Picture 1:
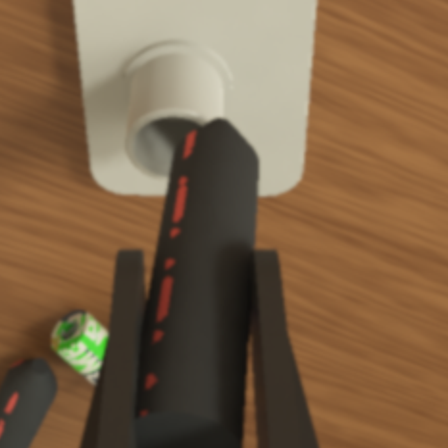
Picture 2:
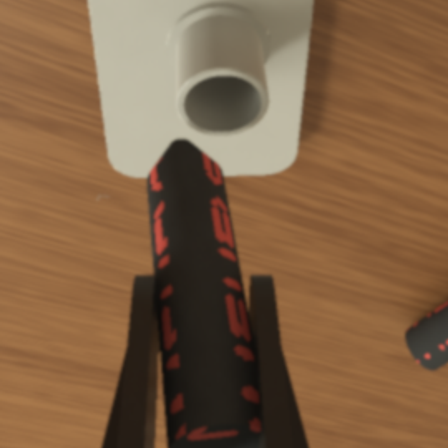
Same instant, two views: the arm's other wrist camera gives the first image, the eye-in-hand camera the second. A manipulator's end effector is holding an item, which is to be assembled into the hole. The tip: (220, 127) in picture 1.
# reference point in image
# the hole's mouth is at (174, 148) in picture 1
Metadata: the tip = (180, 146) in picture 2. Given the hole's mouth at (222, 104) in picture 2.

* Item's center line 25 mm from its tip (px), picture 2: (193, 246)
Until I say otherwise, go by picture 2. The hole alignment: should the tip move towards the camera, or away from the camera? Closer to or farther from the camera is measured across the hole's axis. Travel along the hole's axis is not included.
Towards
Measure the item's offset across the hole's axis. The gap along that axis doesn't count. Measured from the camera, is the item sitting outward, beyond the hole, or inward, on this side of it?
Outward
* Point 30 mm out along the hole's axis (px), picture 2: (231, 223)
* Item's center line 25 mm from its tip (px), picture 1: (207, 231)
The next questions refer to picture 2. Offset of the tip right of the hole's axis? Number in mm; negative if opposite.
-9.0
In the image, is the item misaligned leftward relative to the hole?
Yes
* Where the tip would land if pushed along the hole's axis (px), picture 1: (220, 115)
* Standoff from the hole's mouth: 3.5 mm
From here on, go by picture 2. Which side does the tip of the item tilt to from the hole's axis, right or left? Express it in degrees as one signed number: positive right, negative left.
-5
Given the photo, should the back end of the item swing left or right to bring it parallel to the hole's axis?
Left
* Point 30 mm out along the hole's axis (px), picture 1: (167, 274)
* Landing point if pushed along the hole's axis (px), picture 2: (180, 134)
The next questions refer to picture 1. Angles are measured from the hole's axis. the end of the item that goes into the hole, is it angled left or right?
right
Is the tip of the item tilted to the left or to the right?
The tip is tilted to the right.
